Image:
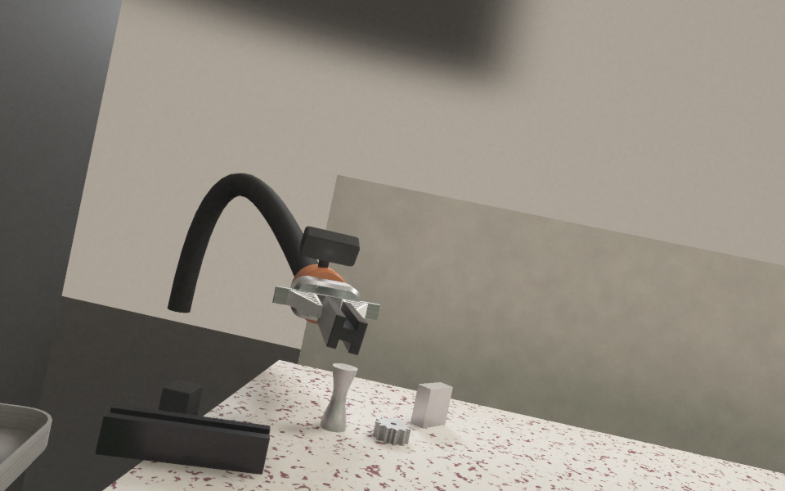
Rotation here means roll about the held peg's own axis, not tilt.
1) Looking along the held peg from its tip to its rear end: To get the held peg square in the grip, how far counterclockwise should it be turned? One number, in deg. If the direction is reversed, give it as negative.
6
